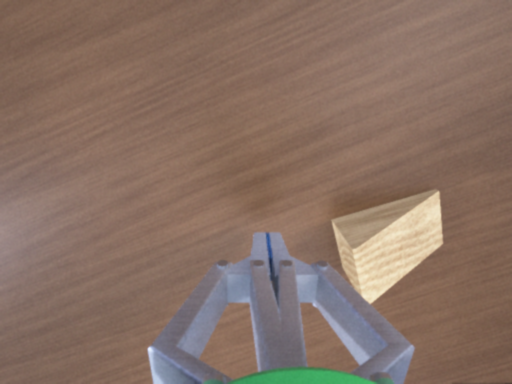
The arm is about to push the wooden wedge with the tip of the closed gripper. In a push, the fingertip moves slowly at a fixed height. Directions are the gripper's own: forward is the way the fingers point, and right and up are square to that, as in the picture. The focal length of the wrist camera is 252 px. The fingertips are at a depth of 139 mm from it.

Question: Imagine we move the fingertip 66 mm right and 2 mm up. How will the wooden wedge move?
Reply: It slides, and turns clockwise by about 25° (seen from above).

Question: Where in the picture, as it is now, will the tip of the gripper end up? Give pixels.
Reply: (384, 242)

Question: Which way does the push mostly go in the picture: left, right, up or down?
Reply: right

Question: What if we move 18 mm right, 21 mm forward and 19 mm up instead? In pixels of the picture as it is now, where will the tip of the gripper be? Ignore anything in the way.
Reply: (294, 198)
